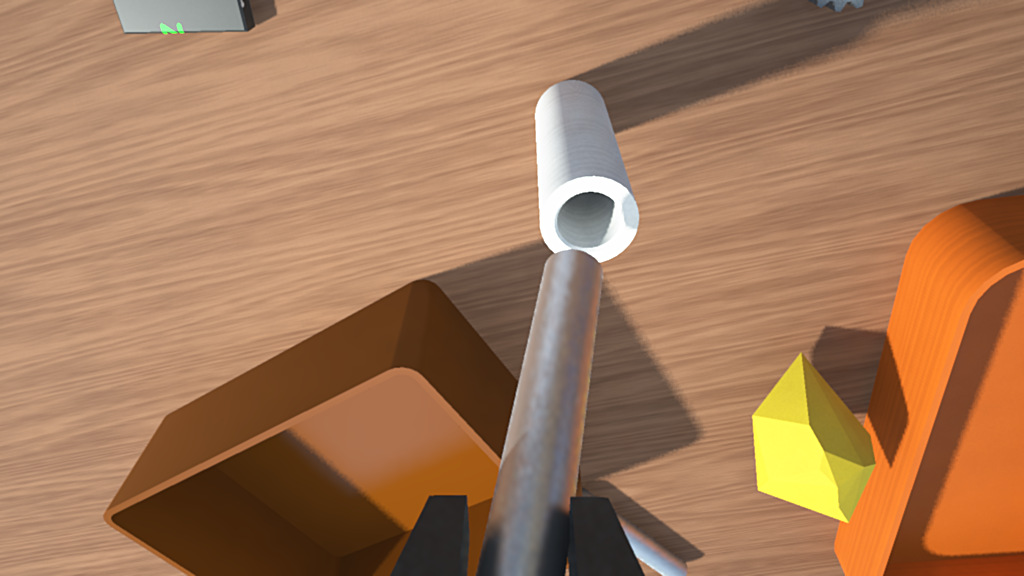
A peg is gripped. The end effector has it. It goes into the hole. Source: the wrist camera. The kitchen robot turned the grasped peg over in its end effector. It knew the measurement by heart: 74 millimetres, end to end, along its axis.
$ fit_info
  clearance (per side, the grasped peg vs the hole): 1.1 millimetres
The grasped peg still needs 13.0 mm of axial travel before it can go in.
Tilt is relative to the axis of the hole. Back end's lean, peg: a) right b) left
b
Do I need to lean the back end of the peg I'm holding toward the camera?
Yes.
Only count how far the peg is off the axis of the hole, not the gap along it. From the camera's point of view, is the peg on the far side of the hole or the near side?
The far side
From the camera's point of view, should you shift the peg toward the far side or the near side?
The near side
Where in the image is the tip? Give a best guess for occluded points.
(574, 266)
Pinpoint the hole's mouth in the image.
(589, 222)
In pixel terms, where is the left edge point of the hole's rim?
(557, 227)
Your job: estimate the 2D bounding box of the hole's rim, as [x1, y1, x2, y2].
[557, 192, 621, 249]
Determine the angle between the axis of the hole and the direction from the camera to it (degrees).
29.2 degrees
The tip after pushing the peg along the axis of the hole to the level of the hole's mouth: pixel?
(570, 232)
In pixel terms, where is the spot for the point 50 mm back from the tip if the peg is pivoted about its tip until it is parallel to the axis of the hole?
(600, 482)
